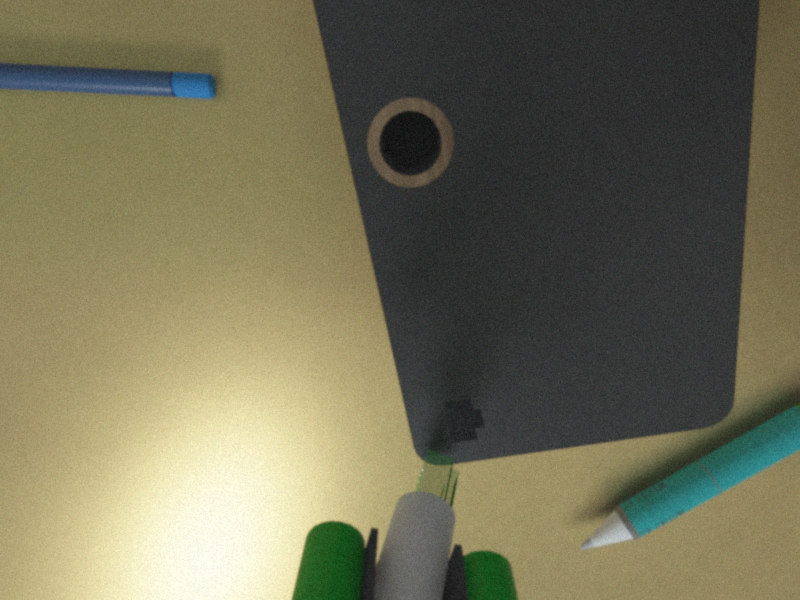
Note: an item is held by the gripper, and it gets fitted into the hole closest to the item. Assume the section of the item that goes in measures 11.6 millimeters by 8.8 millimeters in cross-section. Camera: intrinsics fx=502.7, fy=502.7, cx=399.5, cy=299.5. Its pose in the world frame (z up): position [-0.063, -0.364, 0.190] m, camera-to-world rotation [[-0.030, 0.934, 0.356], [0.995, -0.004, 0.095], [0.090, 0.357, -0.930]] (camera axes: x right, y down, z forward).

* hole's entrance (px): (460, 421)
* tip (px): (435, 469)
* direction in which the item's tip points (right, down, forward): [0.24, -0.42, 0.87]
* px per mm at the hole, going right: 4.0
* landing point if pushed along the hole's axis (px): (434, 455)
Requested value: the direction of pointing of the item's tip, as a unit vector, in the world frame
[-0.09, 0.32, -0.94]
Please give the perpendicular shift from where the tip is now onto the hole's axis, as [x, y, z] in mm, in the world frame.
[-10.9, 5.8, 0.9]
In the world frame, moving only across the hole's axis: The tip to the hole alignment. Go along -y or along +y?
+y
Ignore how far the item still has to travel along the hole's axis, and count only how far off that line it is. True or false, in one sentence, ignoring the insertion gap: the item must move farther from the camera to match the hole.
False, it must not move farther from the camera.
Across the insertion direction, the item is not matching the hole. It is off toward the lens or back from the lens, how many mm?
Back from the lens, 10 mm.
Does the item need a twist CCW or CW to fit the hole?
It needs a 25° twist CCW.
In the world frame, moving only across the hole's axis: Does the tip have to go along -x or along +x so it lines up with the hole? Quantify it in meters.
-x, 0.011 m
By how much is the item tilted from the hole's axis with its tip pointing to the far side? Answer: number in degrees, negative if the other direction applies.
-2
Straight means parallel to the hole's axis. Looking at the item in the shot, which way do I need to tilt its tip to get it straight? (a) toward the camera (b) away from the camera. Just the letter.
b
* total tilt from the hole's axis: 13°
